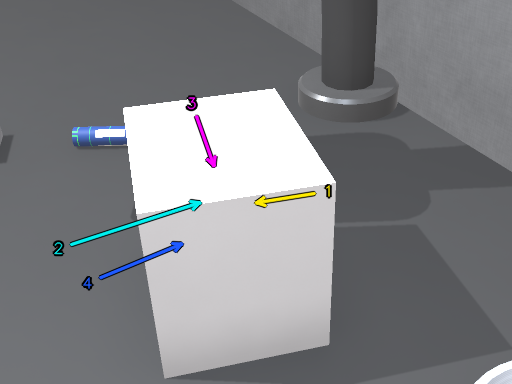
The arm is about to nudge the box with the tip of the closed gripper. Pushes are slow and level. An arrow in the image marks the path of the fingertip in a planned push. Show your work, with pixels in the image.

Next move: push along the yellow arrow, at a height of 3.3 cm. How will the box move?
Center of mass: [223, 223]
Path: [314, 193] to [256, 202]
Looking along the push, its line passes 3.8 cm right of the center of mass.
Pushing on the right turns it counterclockwise.
Answer: It slides, and turns counterclockwise by about 15° (seen from above).
